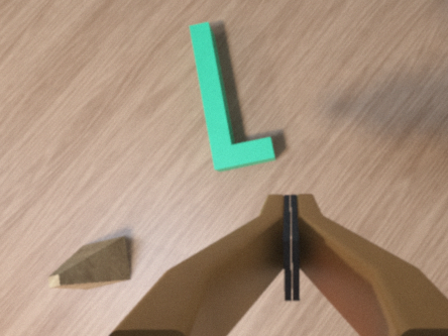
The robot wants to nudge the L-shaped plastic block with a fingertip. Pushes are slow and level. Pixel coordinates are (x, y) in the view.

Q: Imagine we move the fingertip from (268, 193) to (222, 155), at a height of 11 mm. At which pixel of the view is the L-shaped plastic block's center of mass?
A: (222, 108)

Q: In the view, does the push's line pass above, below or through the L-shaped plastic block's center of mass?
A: Below it

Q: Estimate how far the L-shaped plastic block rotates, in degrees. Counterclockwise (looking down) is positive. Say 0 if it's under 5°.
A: -12
